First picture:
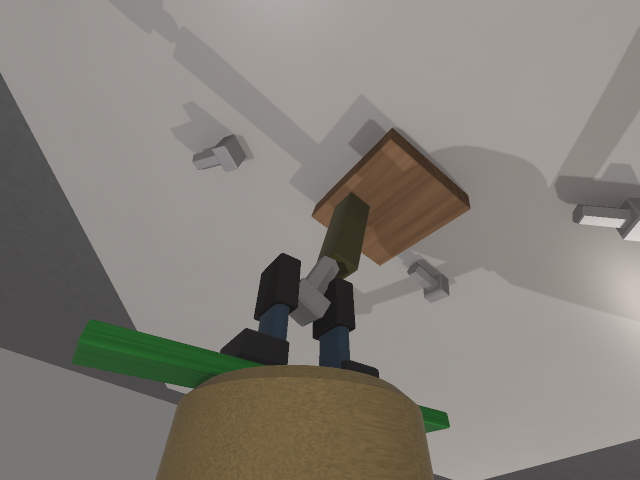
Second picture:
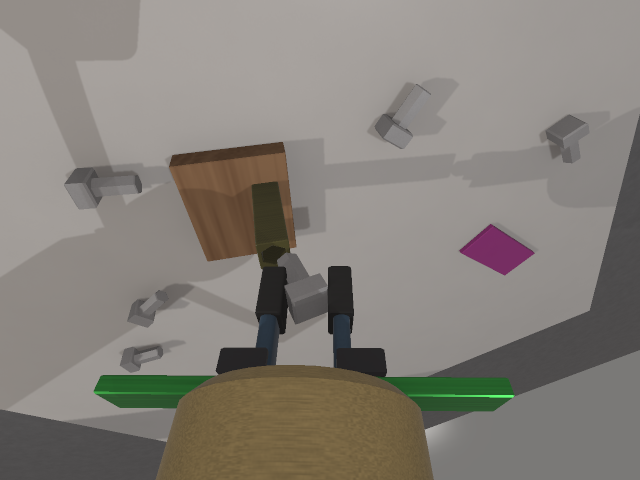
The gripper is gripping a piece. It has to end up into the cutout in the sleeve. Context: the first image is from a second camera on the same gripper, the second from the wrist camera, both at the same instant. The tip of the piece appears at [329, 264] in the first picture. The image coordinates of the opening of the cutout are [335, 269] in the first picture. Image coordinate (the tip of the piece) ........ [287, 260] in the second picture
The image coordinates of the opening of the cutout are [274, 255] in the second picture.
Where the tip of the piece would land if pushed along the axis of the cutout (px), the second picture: [286, 257]
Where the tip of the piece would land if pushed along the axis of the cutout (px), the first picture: [330, 260]
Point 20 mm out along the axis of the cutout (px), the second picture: [278, 288]
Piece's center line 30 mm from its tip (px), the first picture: [299, 308]
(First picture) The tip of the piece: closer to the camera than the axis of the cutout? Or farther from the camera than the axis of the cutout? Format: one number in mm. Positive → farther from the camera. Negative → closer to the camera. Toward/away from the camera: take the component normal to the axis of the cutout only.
-4.8
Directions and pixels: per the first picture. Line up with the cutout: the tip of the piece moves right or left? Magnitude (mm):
Right, 3.7 mm
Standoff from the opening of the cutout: 2.2 mm
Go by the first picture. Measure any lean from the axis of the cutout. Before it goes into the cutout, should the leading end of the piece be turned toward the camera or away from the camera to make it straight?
toward
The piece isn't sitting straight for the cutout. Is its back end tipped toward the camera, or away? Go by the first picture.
Toward
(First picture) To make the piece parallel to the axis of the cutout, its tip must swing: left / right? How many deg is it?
Left, 13°
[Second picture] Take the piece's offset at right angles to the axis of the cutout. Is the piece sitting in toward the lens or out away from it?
out
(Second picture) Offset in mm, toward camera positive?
-2.5 mm
